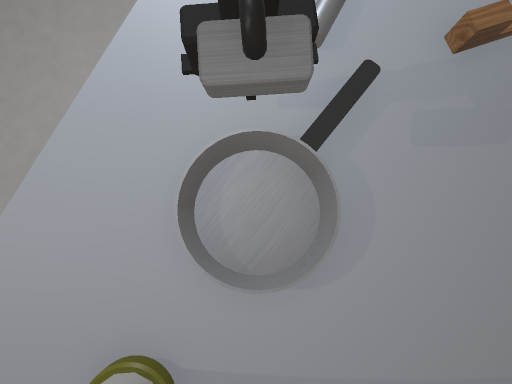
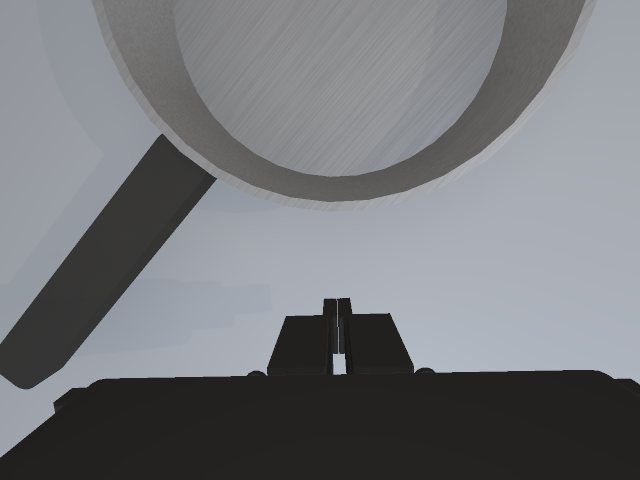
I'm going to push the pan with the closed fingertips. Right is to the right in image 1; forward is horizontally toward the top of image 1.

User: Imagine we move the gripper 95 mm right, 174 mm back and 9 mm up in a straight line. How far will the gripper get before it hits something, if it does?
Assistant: About 42 mm
